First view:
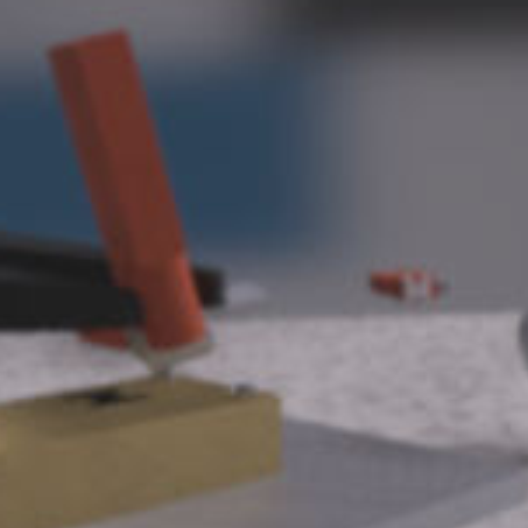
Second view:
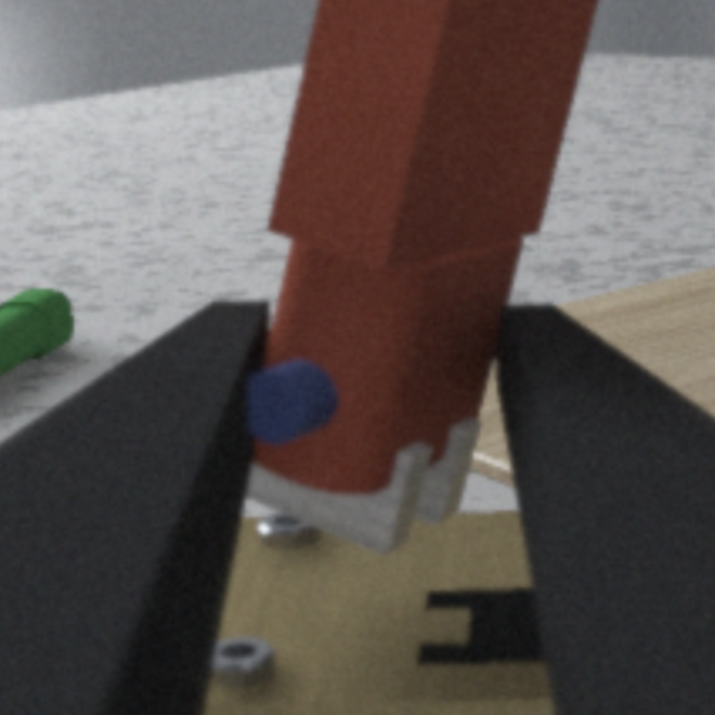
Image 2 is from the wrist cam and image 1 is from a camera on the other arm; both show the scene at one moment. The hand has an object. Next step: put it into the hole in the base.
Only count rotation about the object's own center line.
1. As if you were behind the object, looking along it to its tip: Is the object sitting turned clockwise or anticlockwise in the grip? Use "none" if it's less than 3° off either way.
Clockwise

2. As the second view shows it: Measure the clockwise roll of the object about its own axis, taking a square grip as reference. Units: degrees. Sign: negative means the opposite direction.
26

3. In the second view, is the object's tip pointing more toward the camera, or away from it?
Away

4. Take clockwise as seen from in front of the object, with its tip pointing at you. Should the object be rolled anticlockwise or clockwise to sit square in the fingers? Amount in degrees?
Clockwise, 26°
